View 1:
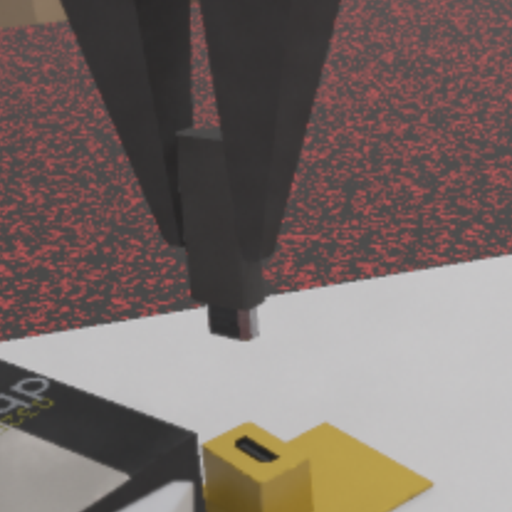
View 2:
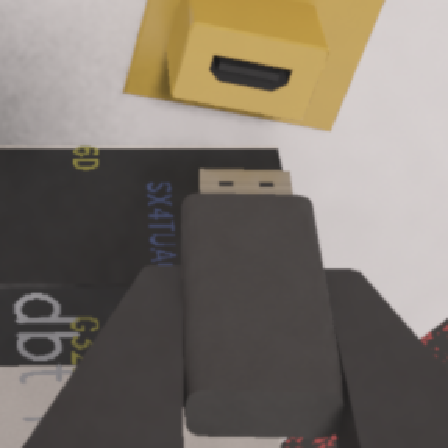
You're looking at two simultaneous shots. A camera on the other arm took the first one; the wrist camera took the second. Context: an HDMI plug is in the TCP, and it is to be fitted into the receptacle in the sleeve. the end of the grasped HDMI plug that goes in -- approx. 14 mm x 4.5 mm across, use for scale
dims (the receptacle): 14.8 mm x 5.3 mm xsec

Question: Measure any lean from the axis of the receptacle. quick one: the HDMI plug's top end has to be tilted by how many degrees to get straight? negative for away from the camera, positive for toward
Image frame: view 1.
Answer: +5°
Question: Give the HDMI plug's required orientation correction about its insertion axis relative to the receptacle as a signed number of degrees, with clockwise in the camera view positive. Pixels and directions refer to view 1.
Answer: 13°
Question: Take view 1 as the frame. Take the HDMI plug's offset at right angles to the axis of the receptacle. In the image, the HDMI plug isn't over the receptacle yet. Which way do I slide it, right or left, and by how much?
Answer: Right, 2.9 mm
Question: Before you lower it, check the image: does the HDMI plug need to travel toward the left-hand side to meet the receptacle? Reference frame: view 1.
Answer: No
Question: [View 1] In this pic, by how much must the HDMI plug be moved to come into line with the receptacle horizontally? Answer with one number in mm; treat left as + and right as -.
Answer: -2.9 mm
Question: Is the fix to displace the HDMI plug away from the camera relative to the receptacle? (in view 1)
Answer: No
